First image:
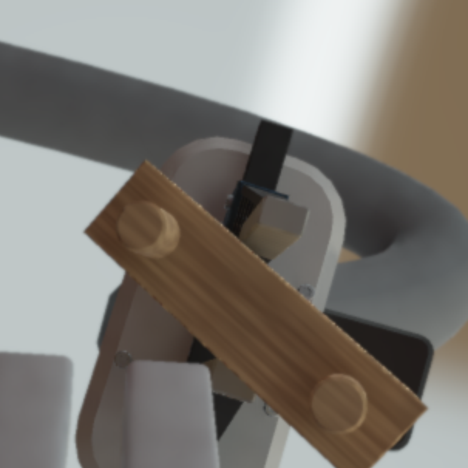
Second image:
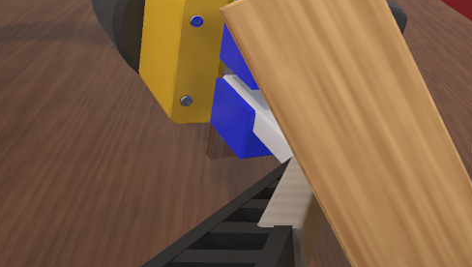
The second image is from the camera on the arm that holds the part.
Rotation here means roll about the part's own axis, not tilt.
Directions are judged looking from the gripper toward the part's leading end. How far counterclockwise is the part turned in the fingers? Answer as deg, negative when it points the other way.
26
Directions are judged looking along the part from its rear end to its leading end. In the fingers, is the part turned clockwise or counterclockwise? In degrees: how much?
counterclockwise, 26 deg
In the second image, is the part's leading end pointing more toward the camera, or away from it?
away
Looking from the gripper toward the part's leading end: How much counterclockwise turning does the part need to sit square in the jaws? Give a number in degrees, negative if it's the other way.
-26
